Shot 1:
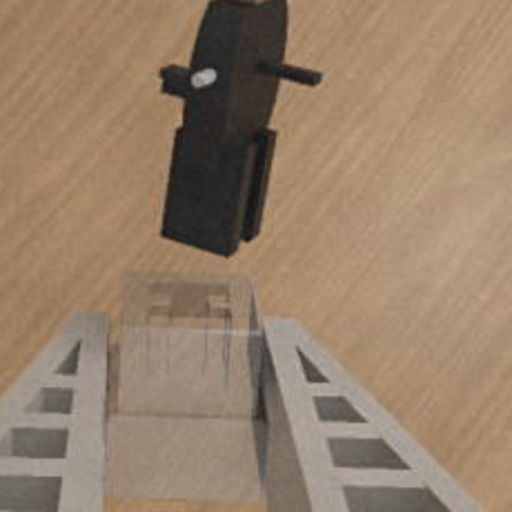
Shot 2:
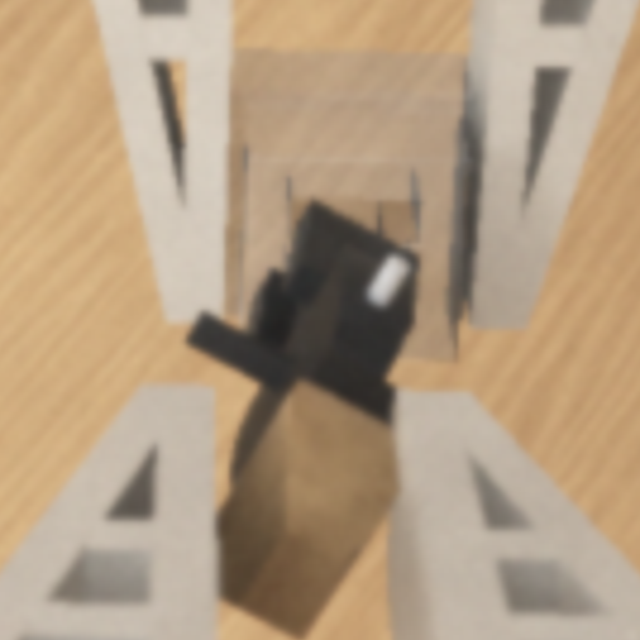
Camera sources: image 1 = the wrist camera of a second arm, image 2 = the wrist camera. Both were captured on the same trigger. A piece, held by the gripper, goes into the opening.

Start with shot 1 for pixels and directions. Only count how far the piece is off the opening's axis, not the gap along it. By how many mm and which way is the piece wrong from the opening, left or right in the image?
2 mm right
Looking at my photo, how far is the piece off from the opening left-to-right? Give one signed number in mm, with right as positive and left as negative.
+2 mm
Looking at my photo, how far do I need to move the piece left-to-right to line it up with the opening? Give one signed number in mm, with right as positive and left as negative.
-2 mm
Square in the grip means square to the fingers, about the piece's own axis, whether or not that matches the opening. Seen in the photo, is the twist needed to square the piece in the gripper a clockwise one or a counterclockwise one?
It's a counterclockwise twist.
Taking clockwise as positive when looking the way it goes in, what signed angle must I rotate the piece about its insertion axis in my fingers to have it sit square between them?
-27°
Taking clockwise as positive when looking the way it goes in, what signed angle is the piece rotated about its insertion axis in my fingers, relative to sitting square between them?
27°
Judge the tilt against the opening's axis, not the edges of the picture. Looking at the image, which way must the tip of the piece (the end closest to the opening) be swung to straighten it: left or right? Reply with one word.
right
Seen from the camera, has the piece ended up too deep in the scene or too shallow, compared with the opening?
Too shallow
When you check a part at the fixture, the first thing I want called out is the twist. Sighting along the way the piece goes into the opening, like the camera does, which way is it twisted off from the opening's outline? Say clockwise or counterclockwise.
clockwise
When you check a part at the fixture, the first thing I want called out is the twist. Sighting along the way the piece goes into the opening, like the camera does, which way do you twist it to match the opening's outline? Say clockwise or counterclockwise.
counterclockwise
